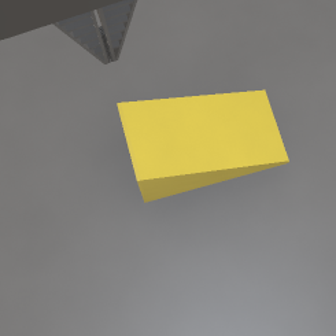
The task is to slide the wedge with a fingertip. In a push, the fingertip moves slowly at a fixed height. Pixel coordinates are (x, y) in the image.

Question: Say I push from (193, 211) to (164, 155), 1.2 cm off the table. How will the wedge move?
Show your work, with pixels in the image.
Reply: In the image, it goes mostly up.
The center of mass is at (185, 143).
The push's line passes left of the center of mass.
Pushing up, left of the center of mass, turns it clockwise.
Answer: It slides, and turns clockwise by about 15° (seen from above).
